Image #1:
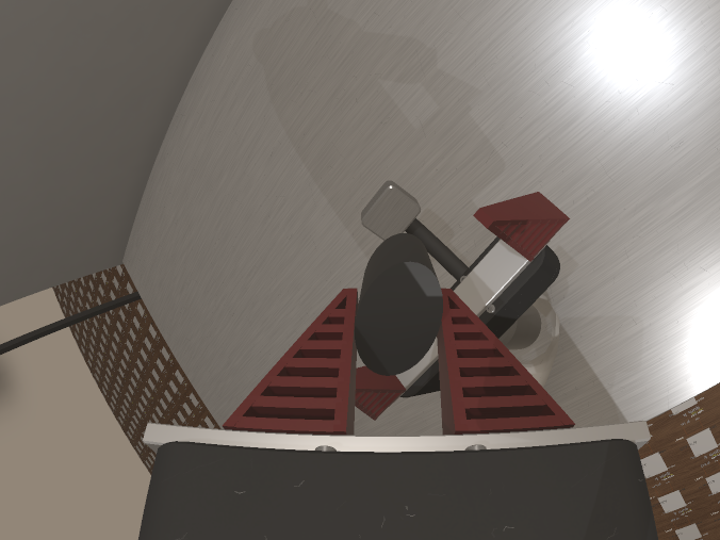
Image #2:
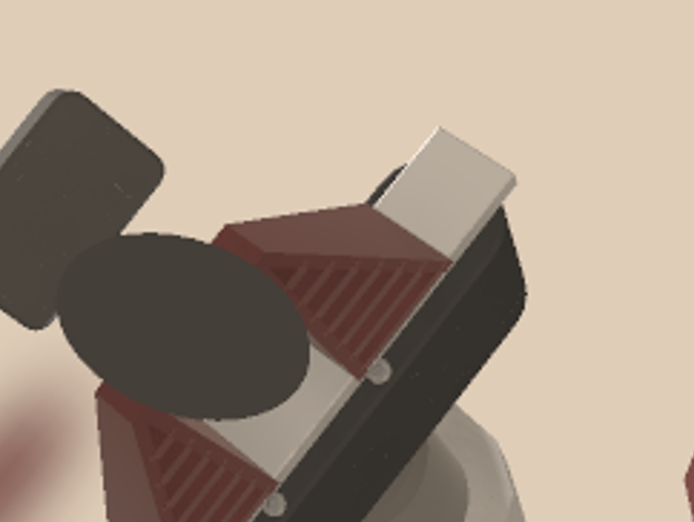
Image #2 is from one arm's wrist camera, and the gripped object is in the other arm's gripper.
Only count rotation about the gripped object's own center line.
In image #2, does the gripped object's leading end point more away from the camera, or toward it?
toward
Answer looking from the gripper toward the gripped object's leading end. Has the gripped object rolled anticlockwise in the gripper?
no
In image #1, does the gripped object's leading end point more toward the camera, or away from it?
away
